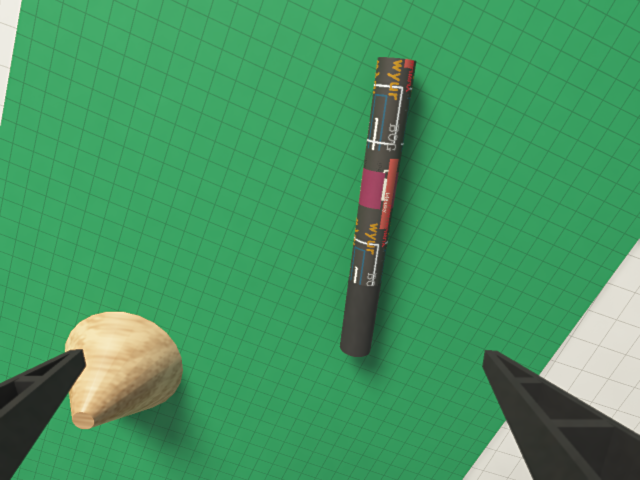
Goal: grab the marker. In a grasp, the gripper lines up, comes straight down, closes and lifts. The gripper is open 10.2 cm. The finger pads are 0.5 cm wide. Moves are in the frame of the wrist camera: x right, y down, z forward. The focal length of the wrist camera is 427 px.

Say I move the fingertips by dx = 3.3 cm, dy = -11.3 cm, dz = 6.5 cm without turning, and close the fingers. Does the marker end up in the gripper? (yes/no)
no

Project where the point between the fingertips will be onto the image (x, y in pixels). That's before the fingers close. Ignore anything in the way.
(376, 37)

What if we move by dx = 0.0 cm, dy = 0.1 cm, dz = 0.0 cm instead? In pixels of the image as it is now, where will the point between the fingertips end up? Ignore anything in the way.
(283, 363)

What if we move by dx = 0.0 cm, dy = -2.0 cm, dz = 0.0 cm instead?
(283, 279)
